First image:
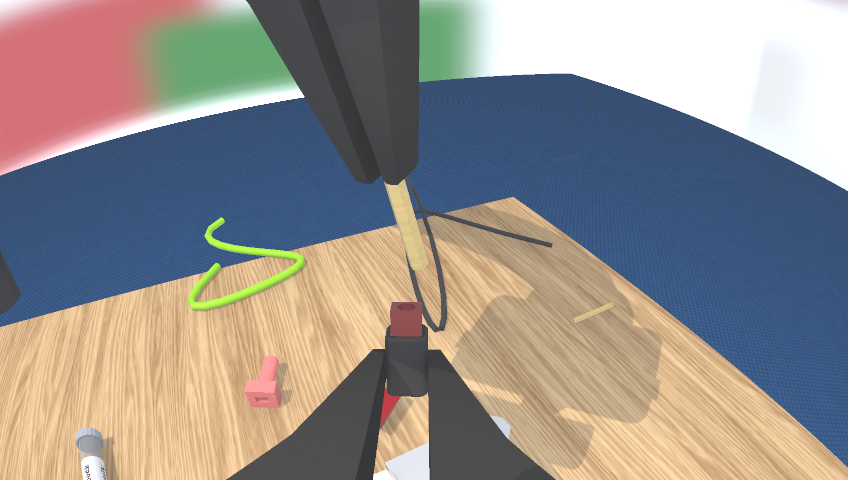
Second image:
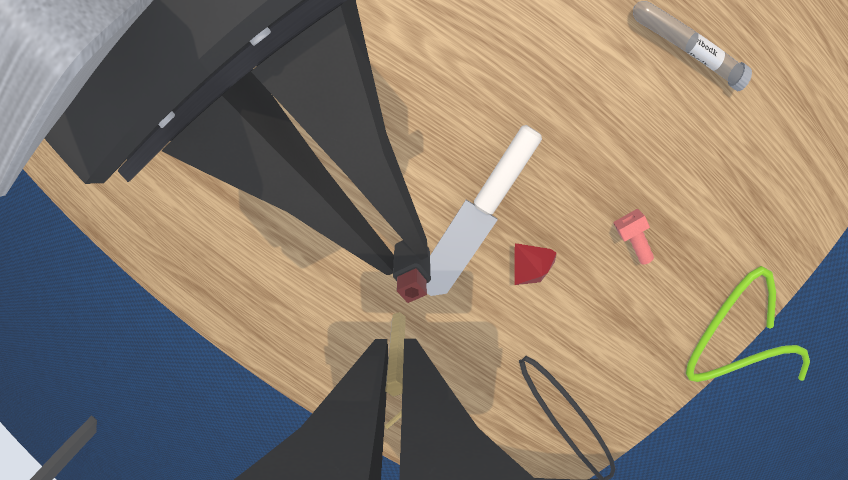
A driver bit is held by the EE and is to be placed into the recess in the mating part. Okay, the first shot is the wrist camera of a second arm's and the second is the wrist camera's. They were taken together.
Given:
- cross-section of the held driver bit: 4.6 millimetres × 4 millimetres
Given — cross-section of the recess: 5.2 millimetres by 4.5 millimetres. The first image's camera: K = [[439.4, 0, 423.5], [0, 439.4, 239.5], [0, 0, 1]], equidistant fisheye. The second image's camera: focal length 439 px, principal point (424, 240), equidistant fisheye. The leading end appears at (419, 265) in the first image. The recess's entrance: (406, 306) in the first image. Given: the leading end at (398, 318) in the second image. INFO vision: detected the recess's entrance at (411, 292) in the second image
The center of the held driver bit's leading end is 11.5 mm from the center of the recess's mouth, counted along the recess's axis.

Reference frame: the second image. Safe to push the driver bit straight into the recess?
No. Swing the driver bit's rear end 25 deg away from the camera, pivoting on its leading end. Twist it 12 deg counterclockwise, as seen from its rear end. Move the driver bit 4.0 mm right. Then slide it straight in.
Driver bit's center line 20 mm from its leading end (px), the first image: (397, 192)
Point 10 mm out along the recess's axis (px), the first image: (406, 268)
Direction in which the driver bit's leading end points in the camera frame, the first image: [0.23, 0.81, 0.54]
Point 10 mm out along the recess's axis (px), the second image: (411, 315)
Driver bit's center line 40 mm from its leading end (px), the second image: (394, 387)
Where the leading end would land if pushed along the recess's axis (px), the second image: (399, 292)
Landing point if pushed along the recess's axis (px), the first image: (419, 310)
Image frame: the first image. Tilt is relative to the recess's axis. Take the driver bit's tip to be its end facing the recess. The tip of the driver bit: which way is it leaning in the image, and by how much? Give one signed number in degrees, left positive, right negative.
-14°
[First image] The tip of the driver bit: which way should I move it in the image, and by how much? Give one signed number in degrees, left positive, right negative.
14°
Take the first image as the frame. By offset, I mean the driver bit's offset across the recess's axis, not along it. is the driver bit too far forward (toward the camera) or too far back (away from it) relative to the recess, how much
too far forward, 2.4 mm
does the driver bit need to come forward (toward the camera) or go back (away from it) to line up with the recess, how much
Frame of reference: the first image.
back, 2.4 mm
